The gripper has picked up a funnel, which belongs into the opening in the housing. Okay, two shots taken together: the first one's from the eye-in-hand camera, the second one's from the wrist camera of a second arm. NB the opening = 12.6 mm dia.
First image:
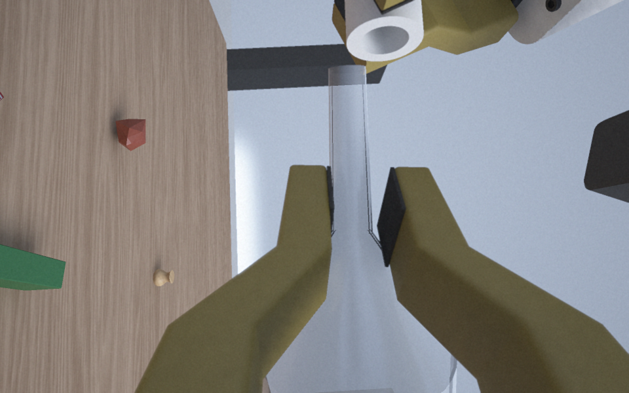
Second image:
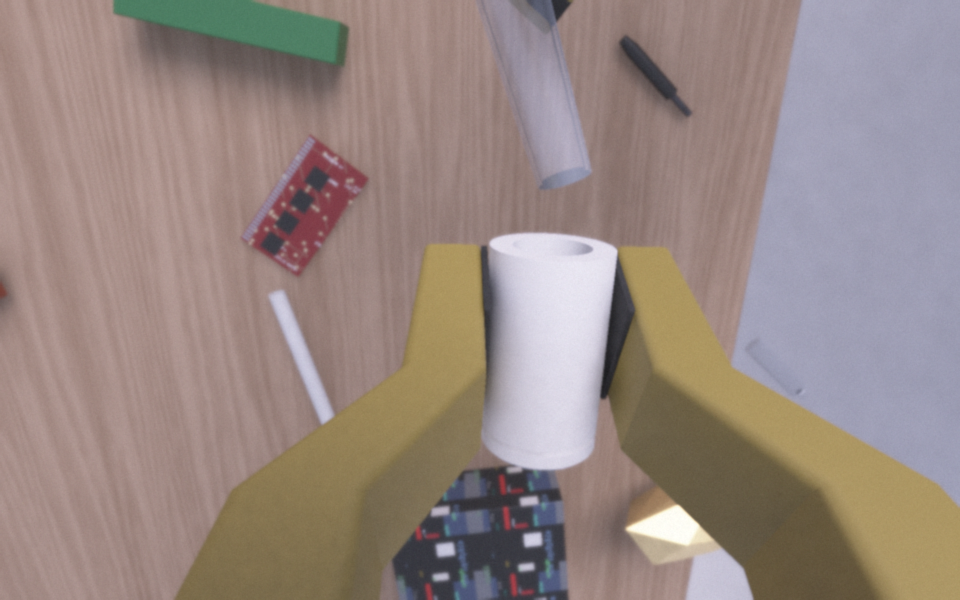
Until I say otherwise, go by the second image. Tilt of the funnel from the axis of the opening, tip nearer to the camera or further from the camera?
further
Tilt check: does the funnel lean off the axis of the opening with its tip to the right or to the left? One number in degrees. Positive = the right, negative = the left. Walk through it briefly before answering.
Tip at [564, 179]
20 mm back along its center line: [529, 58]
If it were straight, that would be at [575, 51]
The difference has a component of 44.7 px to the left
At about 6.36 px/mm, that's 44.7 / 6.36 = 7.0 mm
Its rear end leans asin(7.0 / 20) = 20° that way, so its tip points to the right
Answer: 20
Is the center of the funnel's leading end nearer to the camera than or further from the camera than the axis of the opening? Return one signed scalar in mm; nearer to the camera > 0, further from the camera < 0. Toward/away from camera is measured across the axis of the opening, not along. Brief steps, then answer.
The second image: tip at [564, 179], opening at [552, 246]
The first image: tip at [346, 68], opening at [384, 41]
Let g be the gap along the axis, d the offset away from the second image's camera, and s the offset to the right in the second image
s ≈ 1.0 mm
In the second image it looks 11.3 mm out along the axis: 0.98 g + 0.21 d = 11.3
In the first image it looks -9.5 mm across the axis (right is positive): -0.91 d + 0.42 s = -9.5
Solving: g = 9.2 mm, d = 10.9 mm
Answer: -10.9
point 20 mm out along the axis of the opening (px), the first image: [388, 113]
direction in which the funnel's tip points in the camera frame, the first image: [-0.05, -0.98, -0.20]
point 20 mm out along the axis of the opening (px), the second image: [563, 111]
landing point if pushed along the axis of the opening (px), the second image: [559, 233]
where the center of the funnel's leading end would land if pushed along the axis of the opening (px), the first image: [345, 34]
